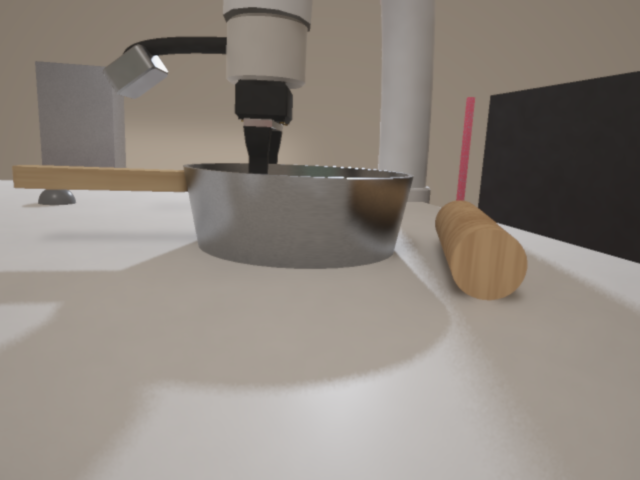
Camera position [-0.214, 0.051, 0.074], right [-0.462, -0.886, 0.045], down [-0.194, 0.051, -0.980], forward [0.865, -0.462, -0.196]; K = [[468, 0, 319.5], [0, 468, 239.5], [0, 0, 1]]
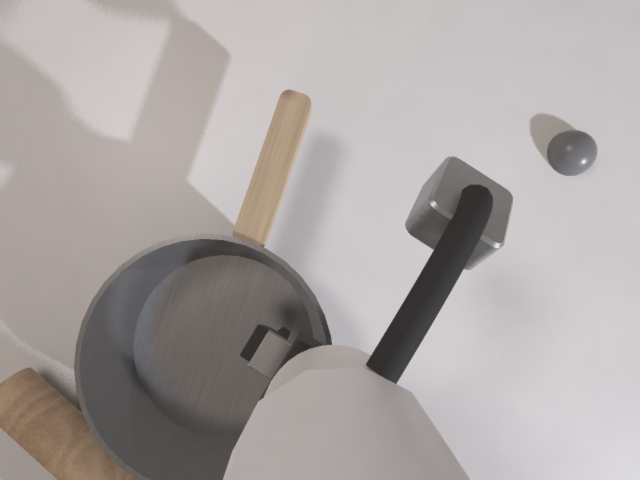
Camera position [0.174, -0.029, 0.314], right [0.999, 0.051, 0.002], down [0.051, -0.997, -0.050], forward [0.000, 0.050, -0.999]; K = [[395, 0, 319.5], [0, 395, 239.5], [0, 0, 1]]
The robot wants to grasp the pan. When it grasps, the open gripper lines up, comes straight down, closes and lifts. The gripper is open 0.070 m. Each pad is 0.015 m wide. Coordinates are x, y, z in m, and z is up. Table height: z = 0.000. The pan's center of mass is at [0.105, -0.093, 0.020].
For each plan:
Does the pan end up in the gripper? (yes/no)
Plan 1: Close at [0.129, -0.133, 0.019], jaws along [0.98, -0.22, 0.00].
no
